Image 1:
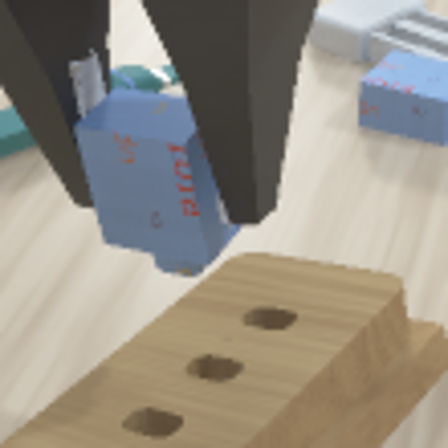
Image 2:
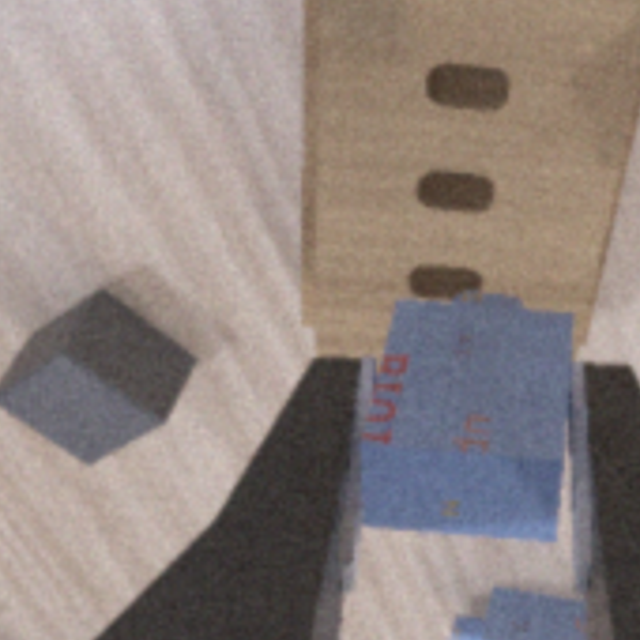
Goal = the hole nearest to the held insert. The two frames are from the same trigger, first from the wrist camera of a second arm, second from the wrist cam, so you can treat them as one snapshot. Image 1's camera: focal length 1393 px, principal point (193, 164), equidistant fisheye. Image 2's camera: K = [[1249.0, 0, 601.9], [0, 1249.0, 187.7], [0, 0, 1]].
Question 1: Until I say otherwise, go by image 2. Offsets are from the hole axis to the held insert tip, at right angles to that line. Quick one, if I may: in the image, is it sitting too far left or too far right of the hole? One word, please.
right
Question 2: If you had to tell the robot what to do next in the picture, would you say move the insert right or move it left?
I'd say move it left.
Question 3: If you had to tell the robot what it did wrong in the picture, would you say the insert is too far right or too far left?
I'd say it's too far right.
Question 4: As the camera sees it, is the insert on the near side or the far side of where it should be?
the far side
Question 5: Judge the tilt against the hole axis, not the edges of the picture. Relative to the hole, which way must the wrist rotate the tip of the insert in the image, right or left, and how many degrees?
Left, 5 degrees
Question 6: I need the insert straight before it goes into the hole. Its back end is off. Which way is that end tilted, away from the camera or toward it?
Toward the camera.
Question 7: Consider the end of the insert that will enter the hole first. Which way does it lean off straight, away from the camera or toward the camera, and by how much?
Away from the camera, 8°
